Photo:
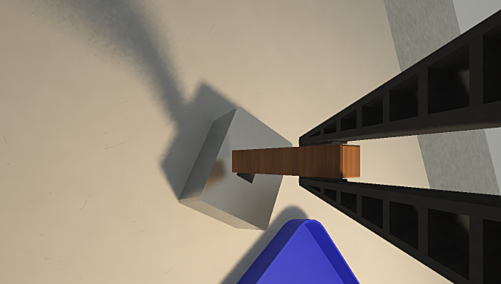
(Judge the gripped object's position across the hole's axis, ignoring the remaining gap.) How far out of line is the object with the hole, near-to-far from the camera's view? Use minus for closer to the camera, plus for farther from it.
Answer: -18.0 mm
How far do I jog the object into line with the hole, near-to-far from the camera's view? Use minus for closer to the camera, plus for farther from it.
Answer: +18.0 mm
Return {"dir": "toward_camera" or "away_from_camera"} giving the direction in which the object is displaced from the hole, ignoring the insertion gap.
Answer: {"dir": "toward_camera"}
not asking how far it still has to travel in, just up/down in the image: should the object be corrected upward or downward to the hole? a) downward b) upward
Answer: a
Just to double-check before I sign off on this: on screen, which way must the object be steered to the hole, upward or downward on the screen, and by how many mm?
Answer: Downward, 9.1 mm
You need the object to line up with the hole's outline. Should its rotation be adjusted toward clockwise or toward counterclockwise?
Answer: It should be adjusted toward clockwise.
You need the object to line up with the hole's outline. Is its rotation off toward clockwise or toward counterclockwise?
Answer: It's off toward counterclockwise.
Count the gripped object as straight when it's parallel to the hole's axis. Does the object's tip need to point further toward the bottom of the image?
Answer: Yes
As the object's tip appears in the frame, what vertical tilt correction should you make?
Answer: Tip tilted down
